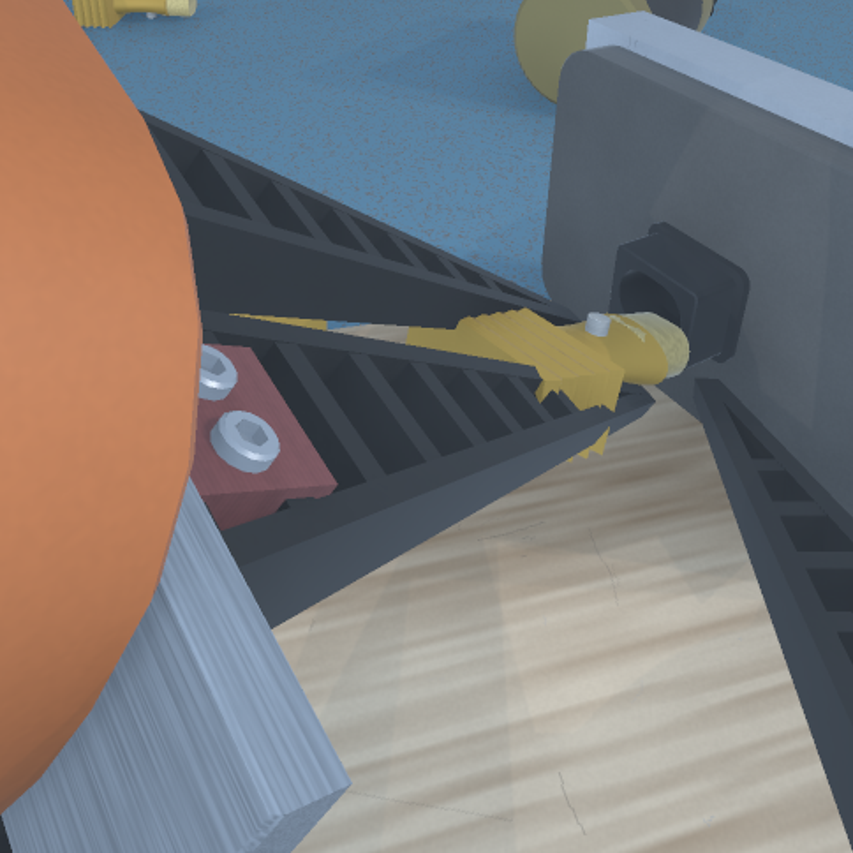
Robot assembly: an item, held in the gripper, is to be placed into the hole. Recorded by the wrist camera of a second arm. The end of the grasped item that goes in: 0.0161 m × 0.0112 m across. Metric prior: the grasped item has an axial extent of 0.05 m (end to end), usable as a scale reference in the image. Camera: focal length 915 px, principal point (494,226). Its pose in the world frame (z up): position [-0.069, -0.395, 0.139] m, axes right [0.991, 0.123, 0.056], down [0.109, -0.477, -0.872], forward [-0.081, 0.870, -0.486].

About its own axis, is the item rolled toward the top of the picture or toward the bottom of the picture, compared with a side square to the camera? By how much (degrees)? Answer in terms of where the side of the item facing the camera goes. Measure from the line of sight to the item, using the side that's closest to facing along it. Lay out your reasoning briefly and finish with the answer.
Across its tip, its midline runs from (653,367) to (666,320)
Square to the camera, that would run from (664,369) to (655,318)
So it's rolled about 31° toward the bottom of the picture
Answer: 31 degrees down
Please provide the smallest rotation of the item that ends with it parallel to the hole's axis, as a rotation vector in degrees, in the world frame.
[10, -11, -1]
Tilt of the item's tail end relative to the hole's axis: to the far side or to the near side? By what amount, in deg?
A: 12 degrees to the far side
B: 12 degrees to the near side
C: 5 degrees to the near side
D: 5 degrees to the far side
B
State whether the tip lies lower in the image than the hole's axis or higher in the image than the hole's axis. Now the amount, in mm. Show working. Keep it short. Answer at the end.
Tip at (660,343), hole at (648,306)
Gap along the axis ≈ 1.6 mm
Pushed straight in, it lands at (665,341)
Its miss has a component of 38.3 px toward the bottom of the picture
Scale that way ≈ 4.9 px/mm
Offset = 38.3 / 4.9 = 7.8 mm
Answer: 7.8 mm lower
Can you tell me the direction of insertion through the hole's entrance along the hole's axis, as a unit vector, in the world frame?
[0.75, 0.67, 0.00]
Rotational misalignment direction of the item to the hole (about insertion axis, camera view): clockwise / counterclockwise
counterclockwise
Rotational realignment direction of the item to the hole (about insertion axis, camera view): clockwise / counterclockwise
clockwise
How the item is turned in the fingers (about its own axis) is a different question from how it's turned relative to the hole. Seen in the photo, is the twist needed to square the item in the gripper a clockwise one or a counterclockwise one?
It's a clockwise twist.
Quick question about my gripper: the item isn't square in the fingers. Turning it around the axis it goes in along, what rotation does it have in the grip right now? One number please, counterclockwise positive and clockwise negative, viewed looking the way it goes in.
19°
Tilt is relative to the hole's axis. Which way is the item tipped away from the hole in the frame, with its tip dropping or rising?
dropping
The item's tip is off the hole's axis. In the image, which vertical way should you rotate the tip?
Up
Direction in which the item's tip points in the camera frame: [0.77, -0.01, 0.64]
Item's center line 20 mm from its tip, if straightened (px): (584,375)
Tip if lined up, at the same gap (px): (643,309)
